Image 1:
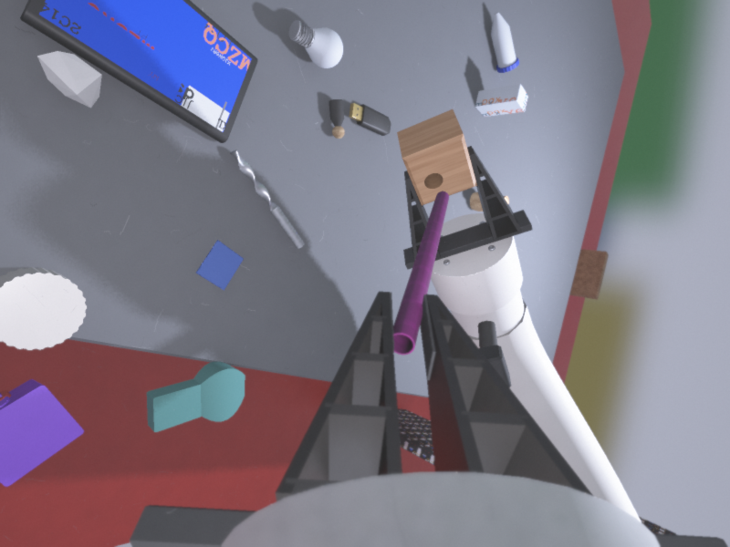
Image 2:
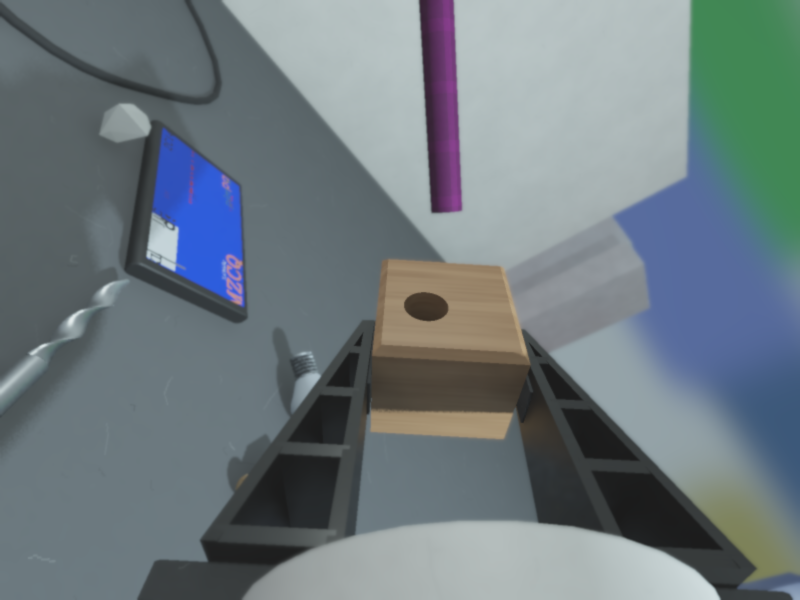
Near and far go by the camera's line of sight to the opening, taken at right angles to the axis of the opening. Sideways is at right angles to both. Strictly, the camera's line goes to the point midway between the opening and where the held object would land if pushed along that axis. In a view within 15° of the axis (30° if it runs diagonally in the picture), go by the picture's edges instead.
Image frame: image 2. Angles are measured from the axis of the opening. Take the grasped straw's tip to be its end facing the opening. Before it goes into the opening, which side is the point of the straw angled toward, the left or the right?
It's angled toward the right.

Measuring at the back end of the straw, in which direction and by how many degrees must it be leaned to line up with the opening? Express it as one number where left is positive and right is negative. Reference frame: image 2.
-10.4°

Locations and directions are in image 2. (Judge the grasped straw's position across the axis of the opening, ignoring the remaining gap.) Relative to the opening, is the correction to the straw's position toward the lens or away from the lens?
Toward the lens

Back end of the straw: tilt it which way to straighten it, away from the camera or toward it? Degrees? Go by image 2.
Toward the camera, 24.0°

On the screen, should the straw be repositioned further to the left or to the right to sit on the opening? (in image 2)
It should be repositioned further to the left.

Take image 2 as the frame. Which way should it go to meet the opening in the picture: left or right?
Left
